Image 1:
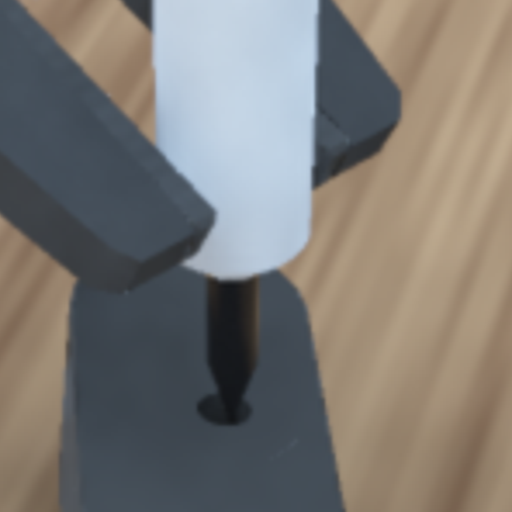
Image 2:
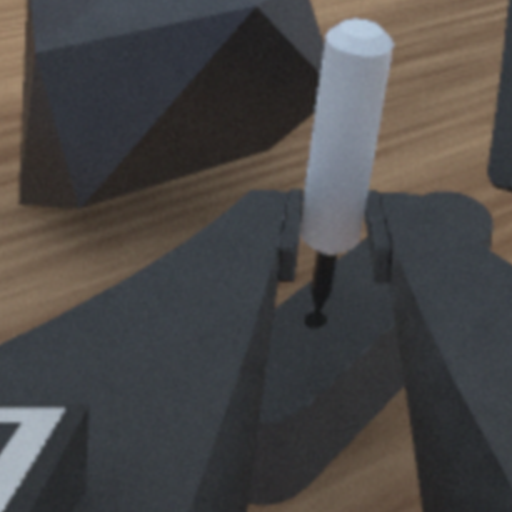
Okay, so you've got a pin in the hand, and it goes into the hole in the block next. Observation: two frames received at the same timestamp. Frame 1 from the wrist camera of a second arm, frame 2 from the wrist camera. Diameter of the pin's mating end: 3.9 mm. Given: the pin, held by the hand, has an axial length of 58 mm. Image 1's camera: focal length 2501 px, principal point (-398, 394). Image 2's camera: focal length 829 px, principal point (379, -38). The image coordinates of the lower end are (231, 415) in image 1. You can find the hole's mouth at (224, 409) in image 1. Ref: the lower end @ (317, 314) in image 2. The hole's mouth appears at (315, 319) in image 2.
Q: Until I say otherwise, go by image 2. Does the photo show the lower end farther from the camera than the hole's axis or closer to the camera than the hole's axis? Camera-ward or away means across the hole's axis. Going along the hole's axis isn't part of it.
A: Farther

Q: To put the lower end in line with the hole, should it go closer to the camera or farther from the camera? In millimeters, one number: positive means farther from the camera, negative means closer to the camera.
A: -1.0

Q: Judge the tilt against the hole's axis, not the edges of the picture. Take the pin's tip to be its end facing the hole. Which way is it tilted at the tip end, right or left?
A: left

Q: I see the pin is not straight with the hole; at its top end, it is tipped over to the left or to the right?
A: It is tipped to the right.
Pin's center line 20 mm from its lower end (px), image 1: (233, 214)
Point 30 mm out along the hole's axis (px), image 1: (262, 76)
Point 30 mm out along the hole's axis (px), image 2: (314, 182)
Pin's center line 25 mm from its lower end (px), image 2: (334, 202)
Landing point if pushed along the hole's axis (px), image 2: (317, 315)
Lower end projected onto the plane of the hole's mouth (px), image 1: (231, 417)

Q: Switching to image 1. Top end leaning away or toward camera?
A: toward

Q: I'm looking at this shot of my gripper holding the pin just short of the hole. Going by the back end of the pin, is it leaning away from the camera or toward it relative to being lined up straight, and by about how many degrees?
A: Toward the camera, 6°
